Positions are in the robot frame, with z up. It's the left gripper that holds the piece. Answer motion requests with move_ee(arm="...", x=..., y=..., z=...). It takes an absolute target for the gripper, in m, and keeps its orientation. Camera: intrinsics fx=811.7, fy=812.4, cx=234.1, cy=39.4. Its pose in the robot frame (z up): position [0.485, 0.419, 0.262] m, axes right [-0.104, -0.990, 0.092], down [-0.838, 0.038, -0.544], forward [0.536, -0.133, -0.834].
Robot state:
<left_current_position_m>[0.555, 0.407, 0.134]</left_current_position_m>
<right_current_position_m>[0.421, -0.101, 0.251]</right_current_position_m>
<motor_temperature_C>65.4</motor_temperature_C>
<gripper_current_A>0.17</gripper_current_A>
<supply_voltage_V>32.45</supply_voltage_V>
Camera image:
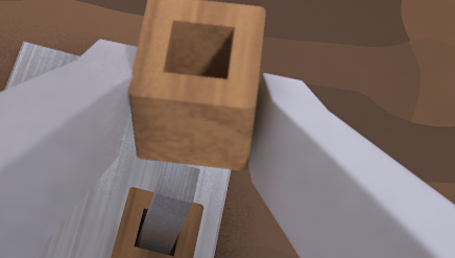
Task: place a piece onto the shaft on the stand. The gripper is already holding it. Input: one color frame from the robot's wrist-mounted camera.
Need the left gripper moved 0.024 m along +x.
move_ee(arm="left", x=0.579, y=0.407, z=0.134)
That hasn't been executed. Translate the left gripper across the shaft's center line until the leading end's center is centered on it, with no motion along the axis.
move_ee(arm="left", x=0.555, y=0.406, z=0.134)
